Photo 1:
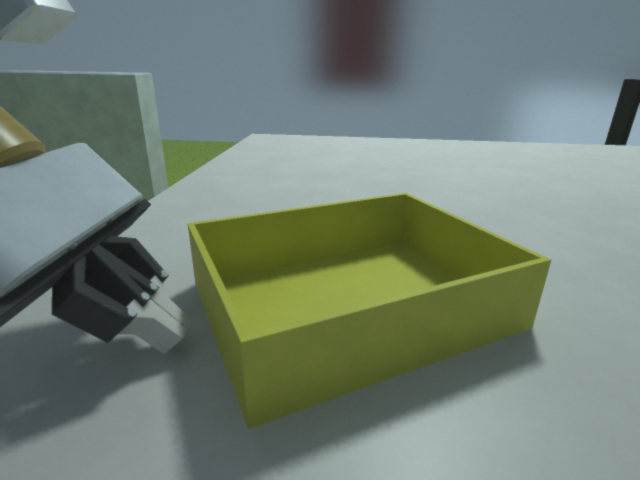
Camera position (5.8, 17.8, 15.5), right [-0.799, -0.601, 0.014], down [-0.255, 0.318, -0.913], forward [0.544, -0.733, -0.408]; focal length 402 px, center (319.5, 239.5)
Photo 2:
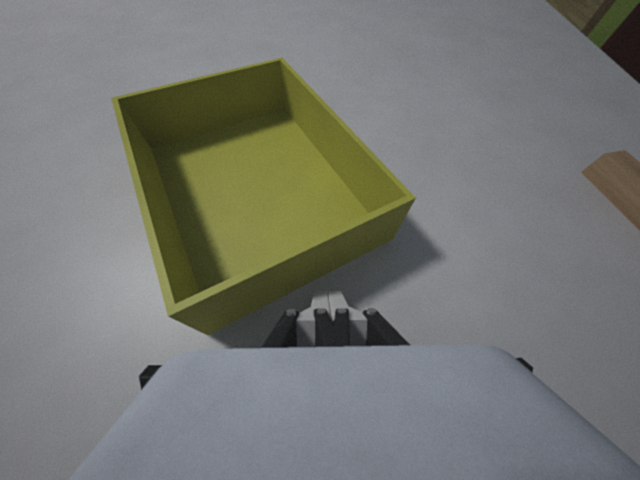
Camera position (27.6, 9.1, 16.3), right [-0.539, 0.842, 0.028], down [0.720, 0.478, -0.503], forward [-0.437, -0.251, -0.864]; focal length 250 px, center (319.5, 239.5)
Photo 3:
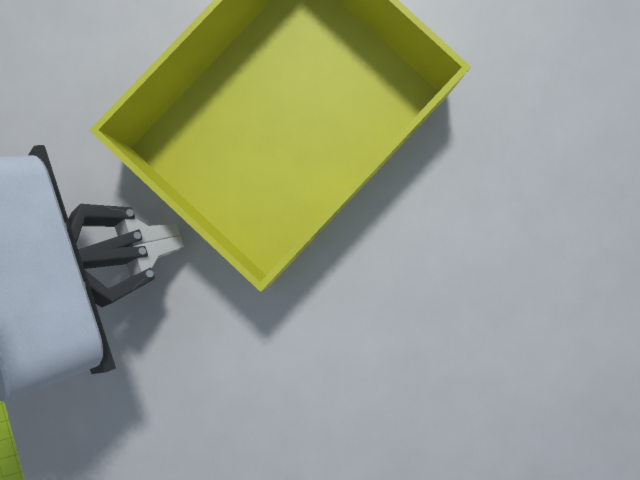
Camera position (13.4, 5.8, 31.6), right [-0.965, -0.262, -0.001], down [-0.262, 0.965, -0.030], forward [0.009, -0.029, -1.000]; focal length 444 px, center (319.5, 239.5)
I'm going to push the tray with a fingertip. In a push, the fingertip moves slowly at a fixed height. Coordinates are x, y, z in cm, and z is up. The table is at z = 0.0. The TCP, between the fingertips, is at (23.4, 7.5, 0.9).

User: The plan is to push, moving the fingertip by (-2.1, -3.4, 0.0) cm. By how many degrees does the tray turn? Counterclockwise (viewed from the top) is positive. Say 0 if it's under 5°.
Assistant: 0
